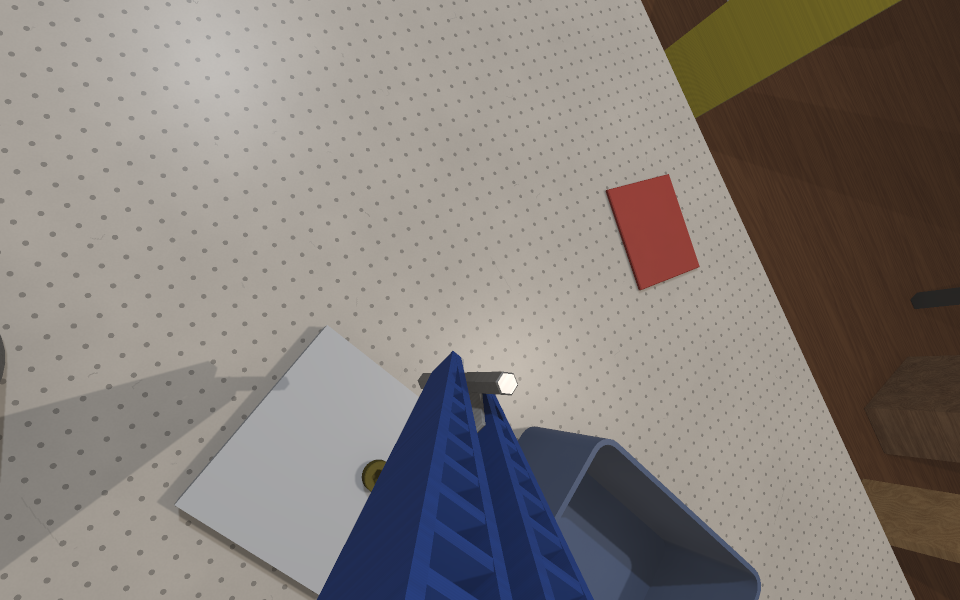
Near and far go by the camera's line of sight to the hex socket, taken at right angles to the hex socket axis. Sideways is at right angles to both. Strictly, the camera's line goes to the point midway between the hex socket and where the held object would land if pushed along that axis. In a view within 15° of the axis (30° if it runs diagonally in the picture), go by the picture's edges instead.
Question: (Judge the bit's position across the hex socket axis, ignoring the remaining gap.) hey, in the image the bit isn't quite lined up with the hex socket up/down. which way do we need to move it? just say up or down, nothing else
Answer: down
